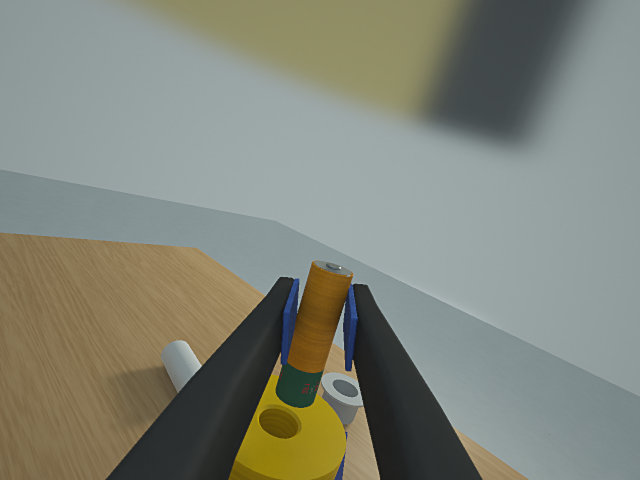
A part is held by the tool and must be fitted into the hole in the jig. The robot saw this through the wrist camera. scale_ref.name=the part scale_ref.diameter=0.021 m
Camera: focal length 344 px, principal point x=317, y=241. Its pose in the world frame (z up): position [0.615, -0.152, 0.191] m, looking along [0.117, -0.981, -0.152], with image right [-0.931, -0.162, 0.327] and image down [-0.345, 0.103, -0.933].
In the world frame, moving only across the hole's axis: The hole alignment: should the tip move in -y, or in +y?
-y

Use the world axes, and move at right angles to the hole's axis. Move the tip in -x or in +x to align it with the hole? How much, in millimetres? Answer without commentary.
+x, 3.0 mm

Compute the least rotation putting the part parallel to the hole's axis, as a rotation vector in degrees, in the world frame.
[1, -3, 0]

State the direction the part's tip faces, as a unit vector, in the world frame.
[-0.05, -0.02, -1.00]

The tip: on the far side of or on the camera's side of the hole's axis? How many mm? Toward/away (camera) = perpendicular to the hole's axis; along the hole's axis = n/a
camera's side, 2.5 mm

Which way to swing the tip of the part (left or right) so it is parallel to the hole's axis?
left

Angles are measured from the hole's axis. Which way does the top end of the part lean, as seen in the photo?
Left
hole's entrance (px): x=279, y=420
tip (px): x=294, y=394
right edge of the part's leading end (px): x=314, y=401
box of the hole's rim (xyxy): [259, 406, 298, 436]
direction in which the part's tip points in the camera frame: [-0.27, 0.95, 0.16]
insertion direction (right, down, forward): [-0.33, 0.93, 0.15]
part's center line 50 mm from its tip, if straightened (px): x=326, y=306
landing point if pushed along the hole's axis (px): x=283, y=425
